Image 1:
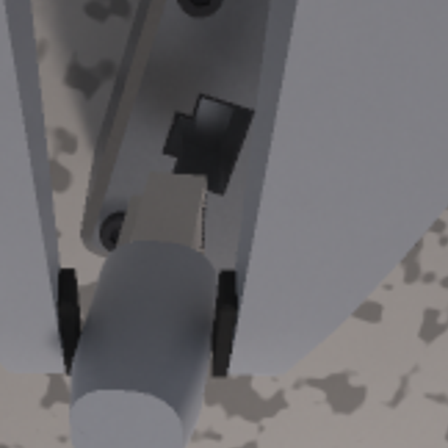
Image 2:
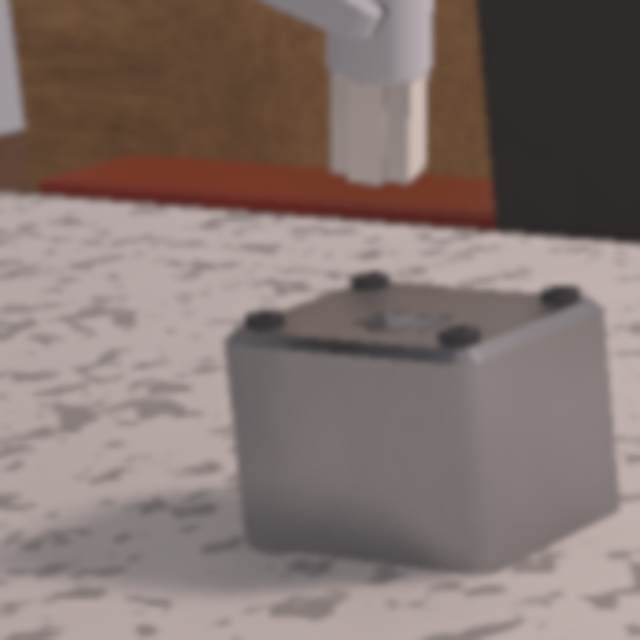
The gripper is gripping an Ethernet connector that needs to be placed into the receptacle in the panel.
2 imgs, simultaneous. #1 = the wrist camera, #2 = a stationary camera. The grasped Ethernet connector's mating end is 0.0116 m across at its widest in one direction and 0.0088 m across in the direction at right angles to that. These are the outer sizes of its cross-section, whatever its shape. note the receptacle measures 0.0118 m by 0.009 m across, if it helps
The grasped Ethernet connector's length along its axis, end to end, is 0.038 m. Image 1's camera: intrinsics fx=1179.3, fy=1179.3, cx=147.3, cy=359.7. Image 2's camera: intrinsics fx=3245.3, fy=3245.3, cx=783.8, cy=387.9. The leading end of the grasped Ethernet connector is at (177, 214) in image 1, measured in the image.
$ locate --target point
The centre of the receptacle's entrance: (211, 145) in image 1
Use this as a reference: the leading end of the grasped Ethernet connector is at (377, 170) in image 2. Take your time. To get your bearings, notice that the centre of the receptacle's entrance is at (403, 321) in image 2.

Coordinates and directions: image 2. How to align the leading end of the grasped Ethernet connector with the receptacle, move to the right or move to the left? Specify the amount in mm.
right, 1.6 mm

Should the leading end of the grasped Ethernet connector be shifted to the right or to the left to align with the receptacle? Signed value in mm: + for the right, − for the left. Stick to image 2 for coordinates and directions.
1.6

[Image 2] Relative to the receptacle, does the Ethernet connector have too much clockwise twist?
No.

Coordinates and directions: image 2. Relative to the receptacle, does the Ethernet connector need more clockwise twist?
Yes.

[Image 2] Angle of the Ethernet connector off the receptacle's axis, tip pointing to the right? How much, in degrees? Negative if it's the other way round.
-6

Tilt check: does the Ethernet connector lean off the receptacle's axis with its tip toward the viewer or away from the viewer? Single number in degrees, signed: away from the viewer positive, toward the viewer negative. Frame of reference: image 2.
10

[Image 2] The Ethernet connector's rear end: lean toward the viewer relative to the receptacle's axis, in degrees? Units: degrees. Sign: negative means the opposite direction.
10

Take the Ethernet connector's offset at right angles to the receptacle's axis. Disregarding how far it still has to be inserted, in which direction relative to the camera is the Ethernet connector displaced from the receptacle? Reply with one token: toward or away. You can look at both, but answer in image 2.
toward
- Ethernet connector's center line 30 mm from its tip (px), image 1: (139, 378)
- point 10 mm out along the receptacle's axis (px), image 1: (213, 173)
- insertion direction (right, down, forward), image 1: [0.02, -0.51, 0.86]
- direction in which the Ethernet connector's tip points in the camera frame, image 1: [0.15, -0.64, 0.76]
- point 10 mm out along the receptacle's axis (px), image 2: (396, 253)
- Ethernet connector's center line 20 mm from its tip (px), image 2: (379, 35)
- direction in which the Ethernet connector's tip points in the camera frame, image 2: [-0.07, 0.91, 0.41]
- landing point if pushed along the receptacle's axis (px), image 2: (393, 328)
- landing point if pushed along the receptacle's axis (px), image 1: (177, 146)
